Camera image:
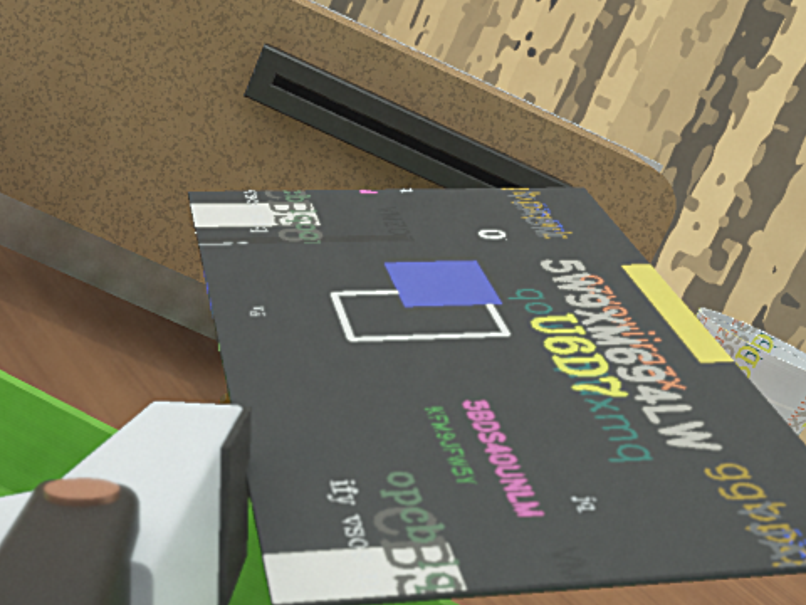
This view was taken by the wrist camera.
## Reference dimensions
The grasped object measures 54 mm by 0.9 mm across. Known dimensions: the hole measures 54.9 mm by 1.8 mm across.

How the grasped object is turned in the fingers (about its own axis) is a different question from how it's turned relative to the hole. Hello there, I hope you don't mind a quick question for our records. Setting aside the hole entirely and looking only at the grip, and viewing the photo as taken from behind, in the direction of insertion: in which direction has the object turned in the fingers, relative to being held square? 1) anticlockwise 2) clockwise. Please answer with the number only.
2
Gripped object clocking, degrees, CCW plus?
-1.6°
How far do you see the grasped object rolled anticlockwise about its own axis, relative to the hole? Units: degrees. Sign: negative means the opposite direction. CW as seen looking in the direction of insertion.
21.3
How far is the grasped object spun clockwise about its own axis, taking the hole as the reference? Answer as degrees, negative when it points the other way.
-21.3
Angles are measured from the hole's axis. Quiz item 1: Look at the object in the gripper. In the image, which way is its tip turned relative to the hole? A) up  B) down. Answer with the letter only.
A
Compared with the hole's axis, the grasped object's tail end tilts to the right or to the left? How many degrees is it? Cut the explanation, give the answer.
14.0° right
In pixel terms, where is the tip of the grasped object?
[391, 192]
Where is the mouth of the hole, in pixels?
[409, 142]
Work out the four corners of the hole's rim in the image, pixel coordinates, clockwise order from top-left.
[278, 76], [542, 198], [538, 207], [274, 85]
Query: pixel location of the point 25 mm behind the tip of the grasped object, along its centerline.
[433, 270]
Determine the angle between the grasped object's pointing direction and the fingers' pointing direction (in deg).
21.9
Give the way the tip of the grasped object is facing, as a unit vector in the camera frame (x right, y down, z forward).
[-0.20, -0.52, 0.83]
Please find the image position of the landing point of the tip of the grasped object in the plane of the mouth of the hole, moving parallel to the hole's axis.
[409, 143]
